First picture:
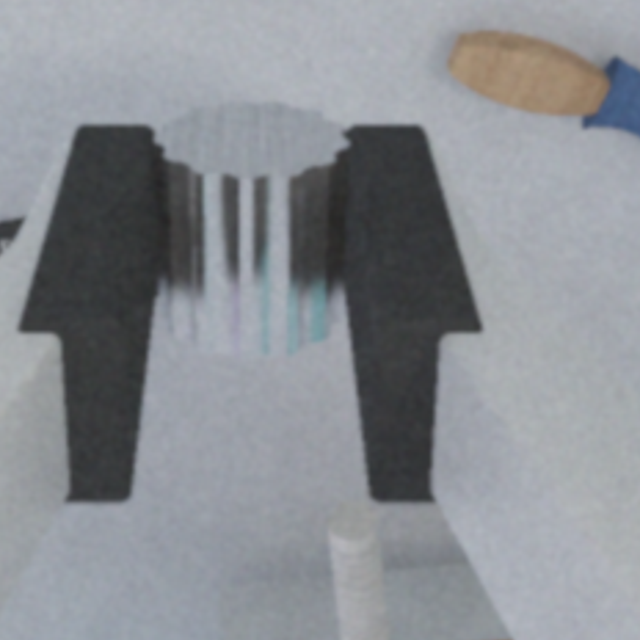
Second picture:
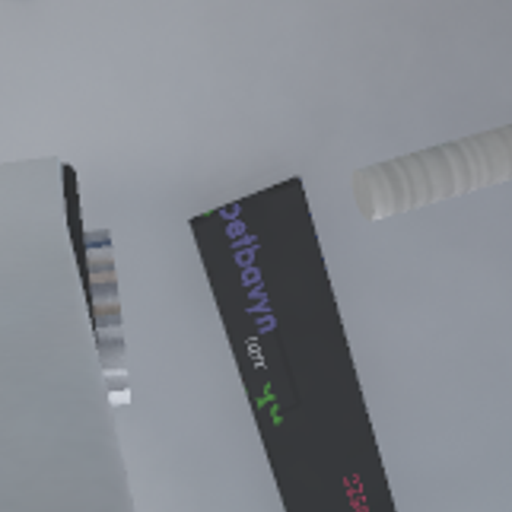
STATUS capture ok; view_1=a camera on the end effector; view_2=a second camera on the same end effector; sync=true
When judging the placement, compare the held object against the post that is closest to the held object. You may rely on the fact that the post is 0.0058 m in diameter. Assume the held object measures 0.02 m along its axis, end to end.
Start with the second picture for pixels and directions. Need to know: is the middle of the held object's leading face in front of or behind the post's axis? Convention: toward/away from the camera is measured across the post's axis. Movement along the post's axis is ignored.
Behind
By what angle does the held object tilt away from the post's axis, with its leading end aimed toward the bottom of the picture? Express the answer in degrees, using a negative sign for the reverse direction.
10
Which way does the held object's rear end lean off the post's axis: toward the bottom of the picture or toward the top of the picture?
Up
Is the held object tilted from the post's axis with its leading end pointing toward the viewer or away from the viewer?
Toward
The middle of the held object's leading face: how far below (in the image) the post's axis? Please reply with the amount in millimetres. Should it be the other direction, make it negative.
5
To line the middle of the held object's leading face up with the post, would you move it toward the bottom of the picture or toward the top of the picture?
Up
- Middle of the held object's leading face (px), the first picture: (252, 308)
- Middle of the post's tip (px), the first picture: (352, 520)
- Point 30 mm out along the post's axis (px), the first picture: (331, 321)
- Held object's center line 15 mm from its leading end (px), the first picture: (252, 183)
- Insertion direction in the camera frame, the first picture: [0.11, 0.84, 0.53]
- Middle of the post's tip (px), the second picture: (362, 195)
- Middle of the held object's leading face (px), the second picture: (119, 315)
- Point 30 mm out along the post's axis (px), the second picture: (95, 275)
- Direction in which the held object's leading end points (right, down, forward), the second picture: [0.99, -0.12, -0.05]
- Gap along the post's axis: 28 mm
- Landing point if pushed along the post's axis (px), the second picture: (352, 245)
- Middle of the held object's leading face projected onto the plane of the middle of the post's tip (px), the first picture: (278, 488)
